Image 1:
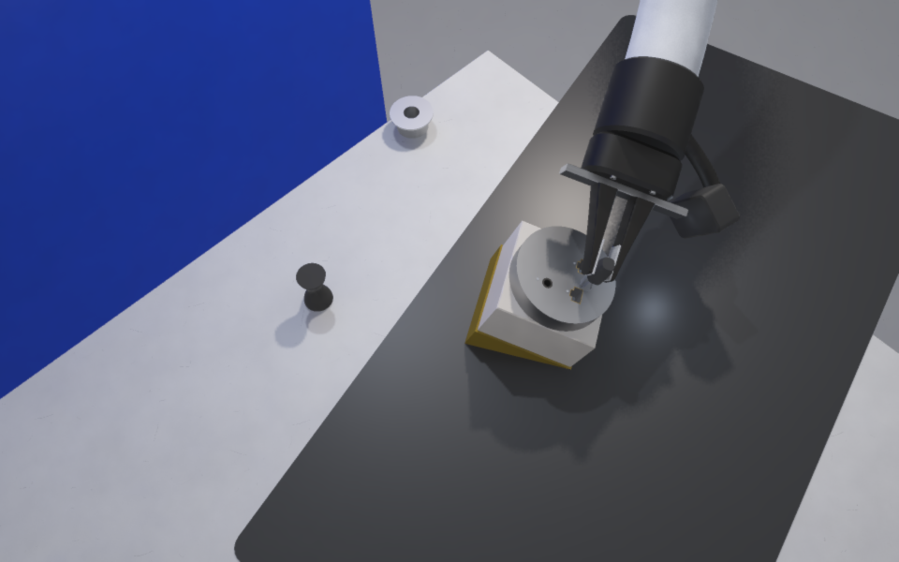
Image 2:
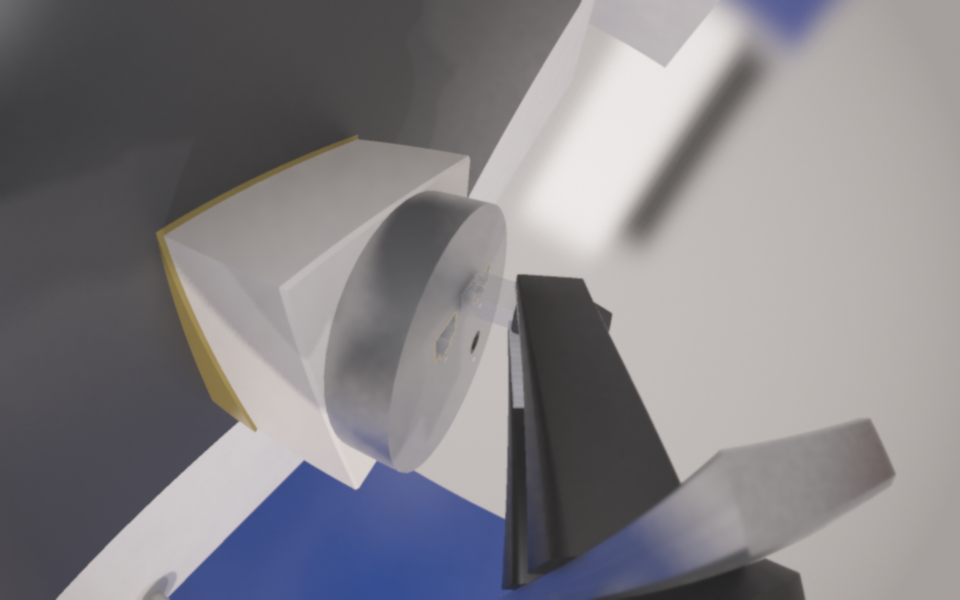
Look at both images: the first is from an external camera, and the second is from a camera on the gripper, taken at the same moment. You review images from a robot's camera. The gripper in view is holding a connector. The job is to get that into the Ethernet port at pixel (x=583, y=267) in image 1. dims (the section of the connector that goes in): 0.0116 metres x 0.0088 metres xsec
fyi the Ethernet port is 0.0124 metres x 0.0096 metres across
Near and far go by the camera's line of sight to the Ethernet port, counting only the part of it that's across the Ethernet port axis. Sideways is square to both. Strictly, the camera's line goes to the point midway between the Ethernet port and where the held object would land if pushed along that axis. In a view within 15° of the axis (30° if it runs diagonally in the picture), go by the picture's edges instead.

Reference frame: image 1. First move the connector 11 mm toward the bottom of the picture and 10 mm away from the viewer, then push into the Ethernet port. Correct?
No. That move goes the wrong way. Turn the connector 3 degrees clockwise, as seen from its rear end. Move the connector 11 mm toward the top of the picture and 10 mm away from the viewer. Then slide it straight in.

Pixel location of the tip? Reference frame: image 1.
[586, 284]

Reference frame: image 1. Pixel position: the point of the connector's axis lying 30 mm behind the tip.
[603, 269]

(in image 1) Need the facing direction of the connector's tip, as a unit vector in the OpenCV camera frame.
[-0.29, 0.41, 0.87]

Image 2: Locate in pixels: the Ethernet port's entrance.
[445, 336]

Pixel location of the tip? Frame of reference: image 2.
[468, 290]

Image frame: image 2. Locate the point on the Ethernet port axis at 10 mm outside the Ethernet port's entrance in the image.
[480, 349]

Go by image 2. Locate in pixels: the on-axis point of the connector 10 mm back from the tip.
[502, 301]

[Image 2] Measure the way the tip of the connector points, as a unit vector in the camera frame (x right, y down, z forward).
[-0.93, -0.29, 0.24]

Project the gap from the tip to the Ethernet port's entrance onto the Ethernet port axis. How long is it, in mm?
0 mm

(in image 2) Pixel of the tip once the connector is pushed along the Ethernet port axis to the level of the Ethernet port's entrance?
[468, 290]

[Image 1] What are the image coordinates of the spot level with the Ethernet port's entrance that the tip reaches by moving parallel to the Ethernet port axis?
[586, 284]
